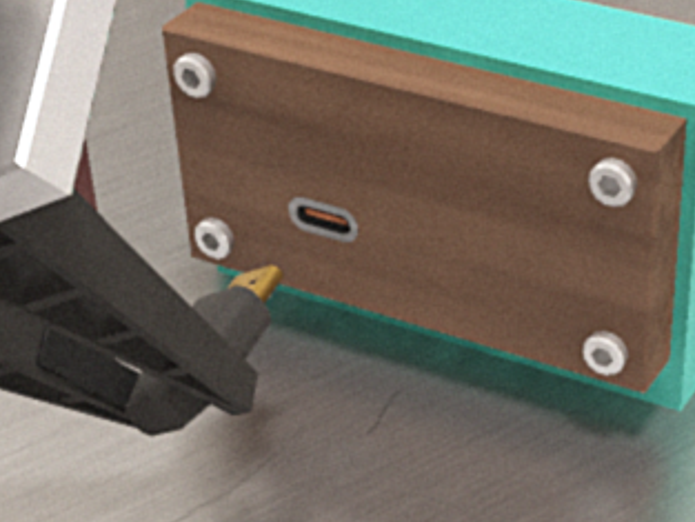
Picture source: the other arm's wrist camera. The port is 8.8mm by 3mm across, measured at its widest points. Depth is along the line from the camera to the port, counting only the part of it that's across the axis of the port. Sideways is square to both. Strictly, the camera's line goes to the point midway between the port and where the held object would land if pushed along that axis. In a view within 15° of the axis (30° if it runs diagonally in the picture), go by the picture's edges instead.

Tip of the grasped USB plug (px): (259, 276)
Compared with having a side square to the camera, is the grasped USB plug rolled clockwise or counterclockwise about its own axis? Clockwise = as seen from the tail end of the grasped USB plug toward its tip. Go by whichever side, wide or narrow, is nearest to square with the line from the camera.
Clockwise
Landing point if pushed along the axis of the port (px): (328, 214)
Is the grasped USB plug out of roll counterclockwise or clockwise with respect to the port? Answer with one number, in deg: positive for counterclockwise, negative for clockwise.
30
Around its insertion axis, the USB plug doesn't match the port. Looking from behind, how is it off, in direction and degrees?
Counter-clockwise by 30°
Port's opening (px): (323, 219)
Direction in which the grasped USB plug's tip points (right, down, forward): [0.37, -0.67, 0.64]
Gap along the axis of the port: 17.3 mm
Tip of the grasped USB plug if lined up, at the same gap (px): (254, 281)
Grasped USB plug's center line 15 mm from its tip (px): (205, 349)
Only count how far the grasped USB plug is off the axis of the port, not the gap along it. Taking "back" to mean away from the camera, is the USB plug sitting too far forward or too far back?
too far forward
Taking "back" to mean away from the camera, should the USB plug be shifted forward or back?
back
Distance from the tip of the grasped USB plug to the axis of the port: 1.4 mm
